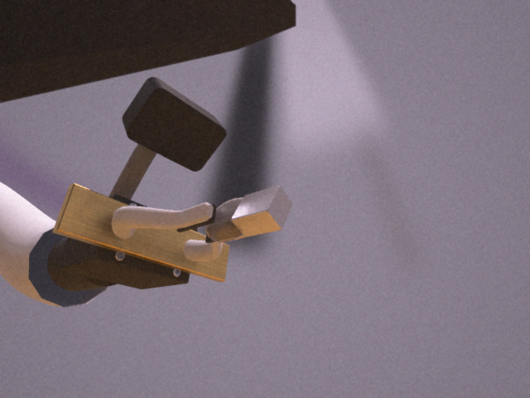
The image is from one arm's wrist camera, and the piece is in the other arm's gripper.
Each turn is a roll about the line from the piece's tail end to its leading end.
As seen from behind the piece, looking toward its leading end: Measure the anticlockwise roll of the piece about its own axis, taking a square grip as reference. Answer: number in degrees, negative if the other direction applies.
24

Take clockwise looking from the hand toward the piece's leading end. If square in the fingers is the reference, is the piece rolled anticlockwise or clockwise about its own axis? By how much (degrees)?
24° anticlockwise

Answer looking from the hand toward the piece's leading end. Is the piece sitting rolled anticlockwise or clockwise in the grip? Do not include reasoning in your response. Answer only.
anticlockwise

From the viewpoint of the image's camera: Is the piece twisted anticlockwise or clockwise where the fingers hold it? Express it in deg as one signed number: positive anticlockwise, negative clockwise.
-24
